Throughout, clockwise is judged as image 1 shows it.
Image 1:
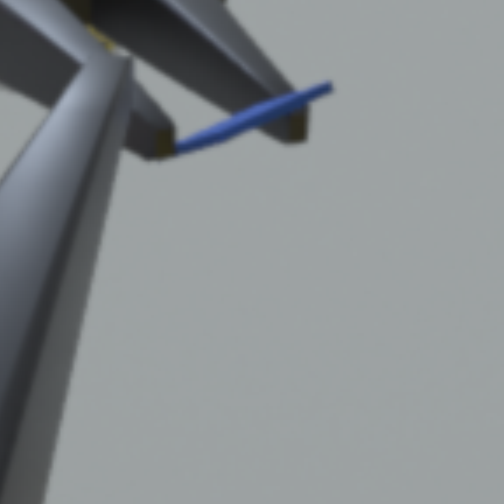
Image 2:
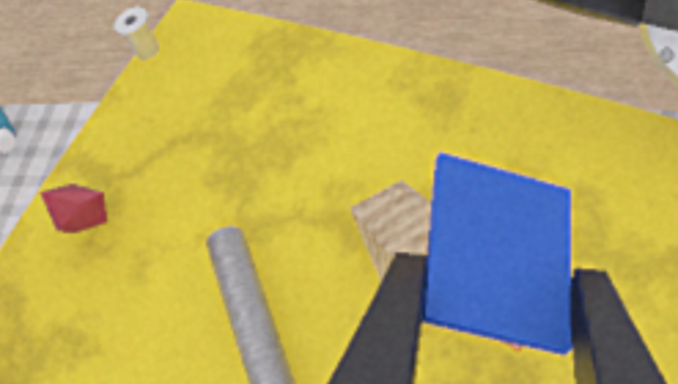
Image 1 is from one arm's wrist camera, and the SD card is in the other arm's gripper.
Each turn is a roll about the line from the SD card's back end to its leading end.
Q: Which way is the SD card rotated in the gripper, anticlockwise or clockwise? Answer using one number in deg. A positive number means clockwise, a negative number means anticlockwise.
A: -17
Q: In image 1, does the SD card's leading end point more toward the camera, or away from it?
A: toward
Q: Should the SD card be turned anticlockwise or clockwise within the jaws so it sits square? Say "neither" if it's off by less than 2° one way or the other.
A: clockwise
